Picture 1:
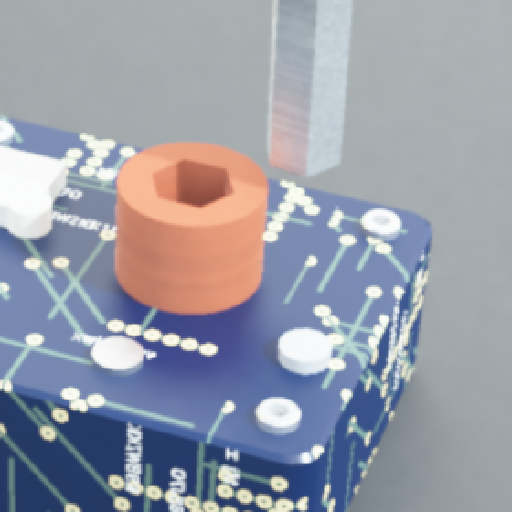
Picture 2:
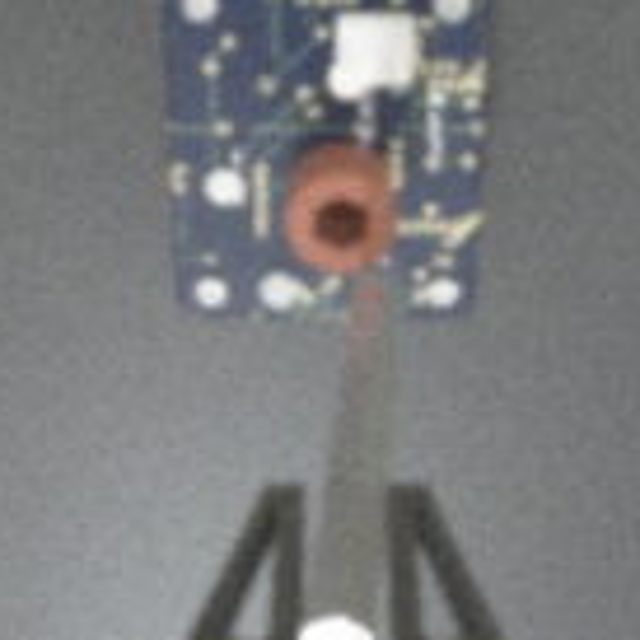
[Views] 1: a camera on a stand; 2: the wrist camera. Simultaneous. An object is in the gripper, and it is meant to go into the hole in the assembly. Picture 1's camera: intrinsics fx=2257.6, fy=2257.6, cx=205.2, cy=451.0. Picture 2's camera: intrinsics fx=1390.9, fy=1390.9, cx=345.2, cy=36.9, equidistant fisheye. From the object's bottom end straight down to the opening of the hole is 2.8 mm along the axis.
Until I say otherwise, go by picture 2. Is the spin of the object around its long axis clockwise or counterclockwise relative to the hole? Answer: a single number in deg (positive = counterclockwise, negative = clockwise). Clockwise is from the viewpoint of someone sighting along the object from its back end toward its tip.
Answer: -8

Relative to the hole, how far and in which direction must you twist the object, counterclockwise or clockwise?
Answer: Twist it 8° counterclockwise.

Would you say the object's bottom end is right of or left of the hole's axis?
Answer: right

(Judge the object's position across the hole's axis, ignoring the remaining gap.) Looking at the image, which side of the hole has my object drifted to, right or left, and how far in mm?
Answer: Right, 5.3 mm

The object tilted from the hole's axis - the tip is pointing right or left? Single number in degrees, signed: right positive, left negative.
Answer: 5

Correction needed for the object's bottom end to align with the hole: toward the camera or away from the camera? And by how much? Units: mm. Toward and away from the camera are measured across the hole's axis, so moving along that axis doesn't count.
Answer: toward, 10.5 mm

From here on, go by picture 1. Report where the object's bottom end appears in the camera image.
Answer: [303, 156]

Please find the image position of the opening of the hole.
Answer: [192, 183]

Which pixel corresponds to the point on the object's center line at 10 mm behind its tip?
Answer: [307, 78]

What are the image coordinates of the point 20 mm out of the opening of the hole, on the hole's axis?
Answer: [200, 16]

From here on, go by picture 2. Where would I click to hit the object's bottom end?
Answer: [379, 295]

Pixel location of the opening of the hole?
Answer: [341, 224]

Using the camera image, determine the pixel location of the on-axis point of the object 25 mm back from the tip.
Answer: [368, 385]

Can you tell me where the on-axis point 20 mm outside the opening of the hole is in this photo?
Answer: [341, 288]

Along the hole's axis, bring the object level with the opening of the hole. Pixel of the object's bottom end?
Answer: [378, 285]

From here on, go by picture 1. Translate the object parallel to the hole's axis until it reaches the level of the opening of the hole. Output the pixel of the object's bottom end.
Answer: [301, 178]

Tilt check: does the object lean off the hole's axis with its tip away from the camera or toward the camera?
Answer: away

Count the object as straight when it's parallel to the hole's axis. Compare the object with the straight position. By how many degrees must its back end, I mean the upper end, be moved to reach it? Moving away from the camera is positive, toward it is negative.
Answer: +4°

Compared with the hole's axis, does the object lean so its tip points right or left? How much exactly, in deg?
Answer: right, 1°

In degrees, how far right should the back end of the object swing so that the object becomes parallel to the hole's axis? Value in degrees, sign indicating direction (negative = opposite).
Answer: 1
